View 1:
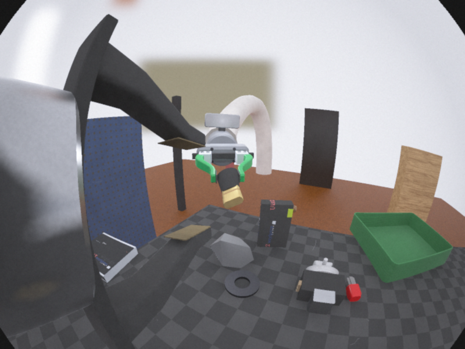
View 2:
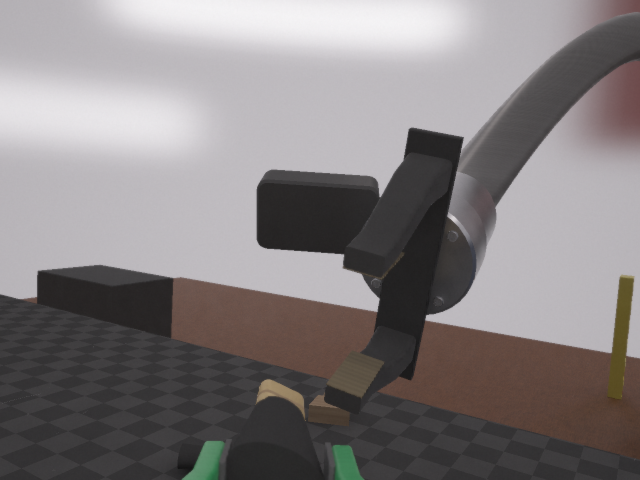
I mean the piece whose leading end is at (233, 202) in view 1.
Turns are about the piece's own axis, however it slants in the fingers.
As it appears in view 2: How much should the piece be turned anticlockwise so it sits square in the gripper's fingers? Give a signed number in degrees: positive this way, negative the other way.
24
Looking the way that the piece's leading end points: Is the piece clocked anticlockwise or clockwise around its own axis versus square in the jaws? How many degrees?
clockwise, 24°
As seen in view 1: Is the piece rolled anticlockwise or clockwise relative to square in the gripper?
anticlockwise
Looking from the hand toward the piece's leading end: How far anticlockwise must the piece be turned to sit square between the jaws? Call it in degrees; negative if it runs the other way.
24
